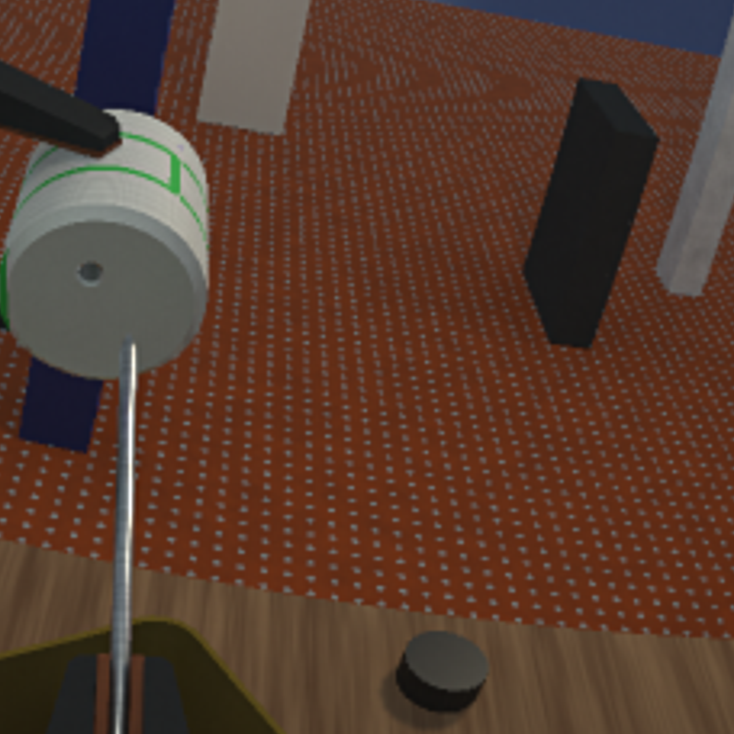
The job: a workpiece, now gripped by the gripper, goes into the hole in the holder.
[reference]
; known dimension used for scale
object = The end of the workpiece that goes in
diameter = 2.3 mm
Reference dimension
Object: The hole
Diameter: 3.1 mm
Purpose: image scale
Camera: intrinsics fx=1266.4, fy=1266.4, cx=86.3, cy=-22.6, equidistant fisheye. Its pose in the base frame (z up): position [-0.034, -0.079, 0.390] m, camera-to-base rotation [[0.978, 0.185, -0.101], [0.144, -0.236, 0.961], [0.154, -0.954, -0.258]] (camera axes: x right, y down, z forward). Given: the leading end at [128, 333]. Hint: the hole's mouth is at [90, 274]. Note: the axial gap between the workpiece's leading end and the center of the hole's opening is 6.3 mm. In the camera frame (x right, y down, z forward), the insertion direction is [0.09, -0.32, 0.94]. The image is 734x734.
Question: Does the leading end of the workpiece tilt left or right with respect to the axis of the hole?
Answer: left
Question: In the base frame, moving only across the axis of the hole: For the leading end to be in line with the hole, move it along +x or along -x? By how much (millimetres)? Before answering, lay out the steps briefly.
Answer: Move right ≈ -6.5 mm, along [1.00, 0.07, 0.05]
Move farther from the camera ≈ -5.0 mm, along [0.05, 0.08, -1.00]
x: -6.5 × 1.0 + -5.0 × 0.05 = -6.8 mm
=> -x, 6.8 mm
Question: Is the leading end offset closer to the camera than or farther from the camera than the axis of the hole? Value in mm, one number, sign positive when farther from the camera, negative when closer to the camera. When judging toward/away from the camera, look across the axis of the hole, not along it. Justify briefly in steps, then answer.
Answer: Leading end at [128, 333], hole at [90, 274]
Gap along the axis ≈ 6.3 mm
Pushed straight in, it lands at [131, 308]
Its miss has a component of 29.0 px farther from the camera
Scale that way ≈ 5.79 px/mm
Offset = 29.0 / 5.79 = 5.0 mm
=> +5.0
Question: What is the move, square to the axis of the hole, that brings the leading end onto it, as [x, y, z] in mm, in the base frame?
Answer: [-6.7, -0.8, 4.7]
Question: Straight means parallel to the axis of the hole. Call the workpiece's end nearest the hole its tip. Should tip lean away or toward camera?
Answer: away
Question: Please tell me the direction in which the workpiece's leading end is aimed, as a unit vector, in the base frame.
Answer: [-0.14, 0.96, 0.25]
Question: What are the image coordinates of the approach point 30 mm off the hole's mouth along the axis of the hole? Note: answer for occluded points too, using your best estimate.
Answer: [69, 403]
